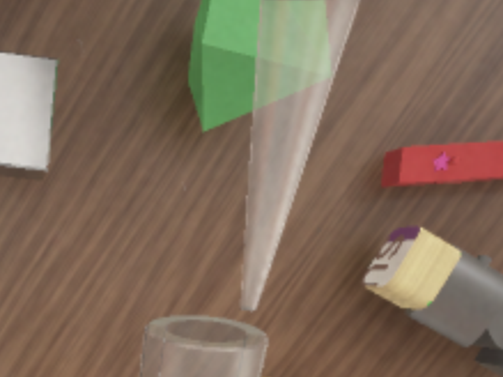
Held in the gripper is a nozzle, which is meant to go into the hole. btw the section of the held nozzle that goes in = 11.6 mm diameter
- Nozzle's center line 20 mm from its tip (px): (278, 157)
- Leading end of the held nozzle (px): (248, 308)
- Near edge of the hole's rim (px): (202, 341)
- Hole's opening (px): (205, 330)
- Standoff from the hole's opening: 3.5 mm
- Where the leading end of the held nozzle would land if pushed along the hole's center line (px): (243, 332)
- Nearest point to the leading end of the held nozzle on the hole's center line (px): (209, 307)
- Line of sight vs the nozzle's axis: 77°
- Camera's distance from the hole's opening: 10.2 cm
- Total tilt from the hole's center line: 0°
